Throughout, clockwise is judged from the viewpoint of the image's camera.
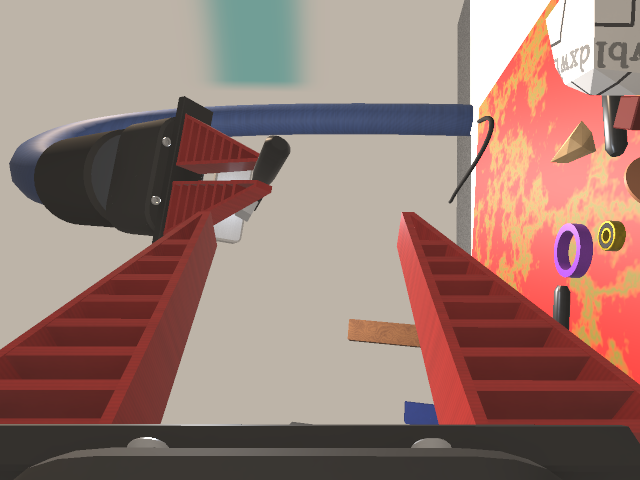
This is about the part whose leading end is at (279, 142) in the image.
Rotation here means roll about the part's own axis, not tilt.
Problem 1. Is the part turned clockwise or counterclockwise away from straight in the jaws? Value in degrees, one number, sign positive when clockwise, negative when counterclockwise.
20

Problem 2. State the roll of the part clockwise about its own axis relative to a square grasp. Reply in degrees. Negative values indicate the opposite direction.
20
